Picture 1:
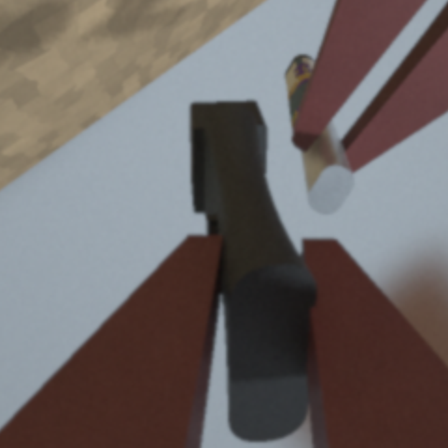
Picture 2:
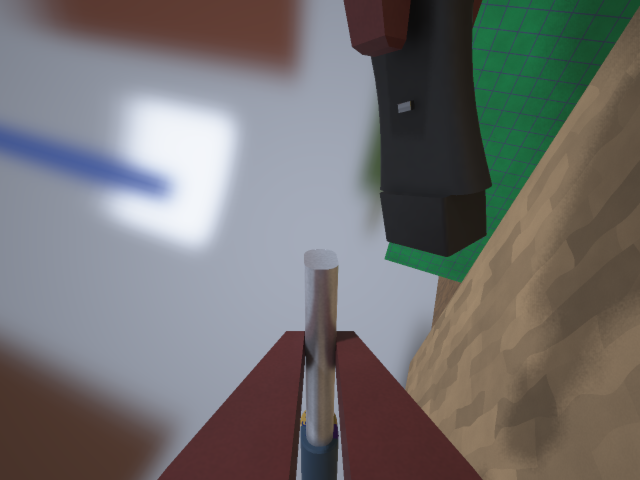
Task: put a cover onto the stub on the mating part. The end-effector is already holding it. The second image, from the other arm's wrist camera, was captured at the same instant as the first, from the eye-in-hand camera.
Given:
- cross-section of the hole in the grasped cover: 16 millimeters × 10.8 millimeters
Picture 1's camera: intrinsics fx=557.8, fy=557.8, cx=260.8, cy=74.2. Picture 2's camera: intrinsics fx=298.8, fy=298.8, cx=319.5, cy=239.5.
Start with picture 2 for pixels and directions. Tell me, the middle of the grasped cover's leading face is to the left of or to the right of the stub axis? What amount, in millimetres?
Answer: right, 31.6 mm
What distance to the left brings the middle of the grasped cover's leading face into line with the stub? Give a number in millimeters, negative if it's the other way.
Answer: +31.6
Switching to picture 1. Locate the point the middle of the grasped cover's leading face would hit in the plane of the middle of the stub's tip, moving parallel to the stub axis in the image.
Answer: (225, 133)
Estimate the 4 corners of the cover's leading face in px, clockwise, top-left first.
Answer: (189, 101), (258, 99), (255, 177), (190, 181)
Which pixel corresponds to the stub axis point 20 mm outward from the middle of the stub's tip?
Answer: (340, 225)
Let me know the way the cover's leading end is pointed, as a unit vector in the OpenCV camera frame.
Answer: [-0.16, -0.33, 0.93]
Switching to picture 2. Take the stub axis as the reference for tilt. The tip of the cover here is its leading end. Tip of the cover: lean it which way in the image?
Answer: Left
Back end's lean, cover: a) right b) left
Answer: b
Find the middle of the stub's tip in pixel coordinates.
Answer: (320, 258)
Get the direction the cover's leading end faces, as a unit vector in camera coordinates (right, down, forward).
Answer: [0.21, 0.92, 0.33]
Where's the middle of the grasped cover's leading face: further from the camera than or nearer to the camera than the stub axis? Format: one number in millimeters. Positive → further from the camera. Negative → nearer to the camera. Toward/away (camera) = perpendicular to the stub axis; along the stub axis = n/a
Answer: +8.8
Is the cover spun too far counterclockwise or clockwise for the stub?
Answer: Counterclockwise
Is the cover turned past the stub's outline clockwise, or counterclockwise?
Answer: counterclockwise
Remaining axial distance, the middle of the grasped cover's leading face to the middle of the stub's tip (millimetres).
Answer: 5.6 mm
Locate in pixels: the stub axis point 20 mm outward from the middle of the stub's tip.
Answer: (321, 189)
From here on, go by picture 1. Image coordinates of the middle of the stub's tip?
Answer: (331, 190)
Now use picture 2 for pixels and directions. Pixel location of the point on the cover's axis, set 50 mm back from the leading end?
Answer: (415, 42)
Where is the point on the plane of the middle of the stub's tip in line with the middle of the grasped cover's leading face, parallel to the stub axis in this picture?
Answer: (430, 256)
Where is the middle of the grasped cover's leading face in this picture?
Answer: (433, 238)
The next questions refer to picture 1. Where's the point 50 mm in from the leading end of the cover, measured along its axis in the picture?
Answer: (251, 269)
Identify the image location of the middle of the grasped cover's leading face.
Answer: (223, 140)
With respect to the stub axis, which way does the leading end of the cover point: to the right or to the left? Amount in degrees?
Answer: left, 10°
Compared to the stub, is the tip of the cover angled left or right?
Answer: Left.
